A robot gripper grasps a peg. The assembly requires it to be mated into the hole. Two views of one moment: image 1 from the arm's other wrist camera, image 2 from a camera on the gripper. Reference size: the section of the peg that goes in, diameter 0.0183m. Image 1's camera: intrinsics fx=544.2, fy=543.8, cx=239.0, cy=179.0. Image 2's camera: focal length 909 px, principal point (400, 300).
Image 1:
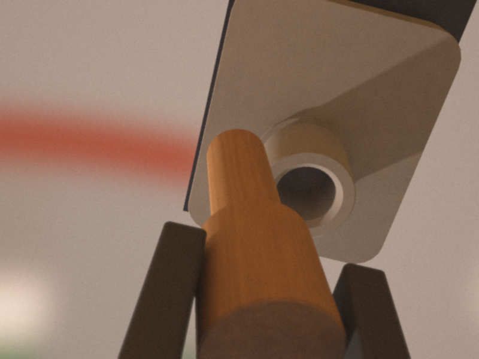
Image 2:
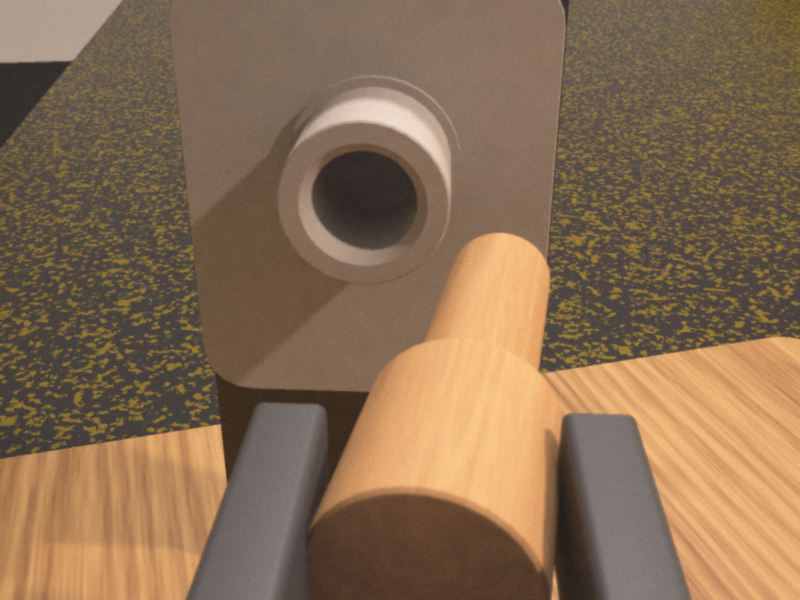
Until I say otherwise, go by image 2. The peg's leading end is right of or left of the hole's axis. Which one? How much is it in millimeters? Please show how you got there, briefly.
Tip at (501, 274), hole at (362, 206)
Gap along the axis ≈ 4.3 mm
Pushed straight in, it lands at (500, 265)
Its miss has a component of 141.1 px right
Scale that way ≈ 5.26 px/mm
Offset = 141.1 / 5.26 = 26.8 mm
So: 26.8 mm right

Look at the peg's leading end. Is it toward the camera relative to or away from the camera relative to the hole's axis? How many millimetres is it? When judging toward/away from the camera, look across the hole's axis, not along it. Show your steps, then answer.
Image 2: tip at (501, 274), hole at (362, 206)
Image 1: tip at (235, 153), hole at (306, 197)
Let g be the gap along the axis, d the offset away from image 2's camera, and s the offset to the right in image 2
s ≈ 26.8 mm
In image 2 it looks 5.6 mm out along the axis: 0.36 g + 0.91 d - 0.2 s = 5.6
In image 1 it looks -15.9 mm out along the axis: 0.48 g - 0.8 d - 0.36 s = -15.9
Solving: g = 4.2 mm, d = 10.4 mm
So: 10.4 mm away
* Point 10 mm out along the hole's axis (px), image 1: (307, 211)
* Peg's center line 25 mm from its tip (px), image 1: (243, 193)
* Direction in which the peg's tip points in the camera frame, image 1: [-0.08, -0.48, 0.87]
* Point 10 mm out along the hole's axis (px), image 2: (357, 226)
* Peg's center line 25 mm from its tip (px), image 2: (485, 336)
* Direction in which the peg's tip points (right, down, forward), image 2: [0.20, -0.43, 0.88]
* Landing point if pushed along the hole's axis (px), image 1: (236, 147)
